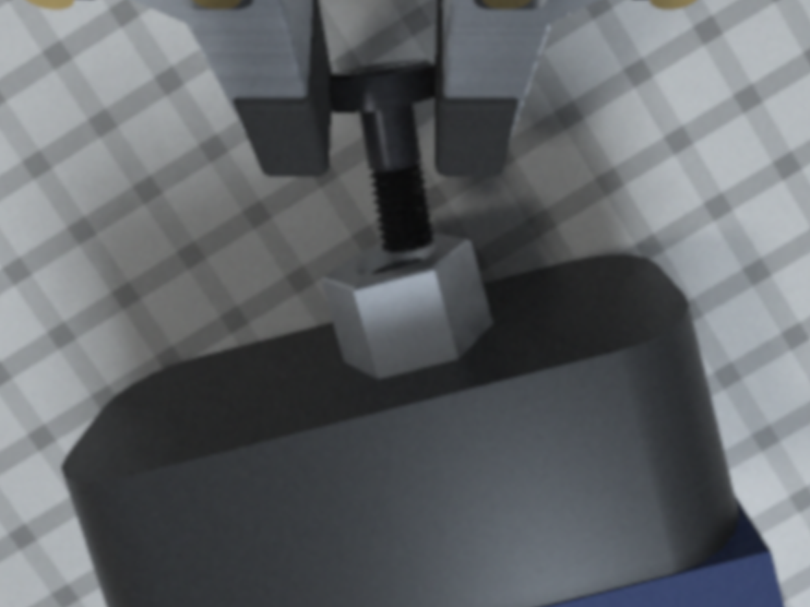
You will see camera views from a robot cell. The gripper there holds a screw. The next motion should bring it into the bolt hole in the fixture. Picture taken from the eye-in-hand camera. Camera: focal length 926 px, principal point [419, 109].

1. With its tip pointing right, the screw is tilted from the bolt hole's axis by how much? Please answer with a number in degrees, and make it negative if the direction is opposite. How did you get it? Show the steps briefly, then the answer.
Tip at [408, 245]
20 mm back along its center line: [386, 109]
If it were straight, that would be at [371, 112]
The difference has a component of 14.9 px right
At about 7.08 px/mm, that's 14.9 / 7.08 = 2.1 mm
Its back end leans asin(2.1 / 20) = 6° that way, so its tip points left
Answer: -6
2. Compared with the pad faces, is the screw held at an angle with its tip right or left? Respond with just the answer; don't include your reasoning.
Right
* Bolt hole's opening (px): [394, 258]
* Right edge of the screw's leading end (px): [434, 240]
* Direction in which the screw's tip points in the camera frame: [0.15, 0.98, 0.12]
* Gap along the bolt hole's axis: 1.7 mm
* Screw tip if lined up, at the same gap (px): [391, 246]
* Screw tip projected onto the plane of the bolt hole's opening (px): [411, 256]
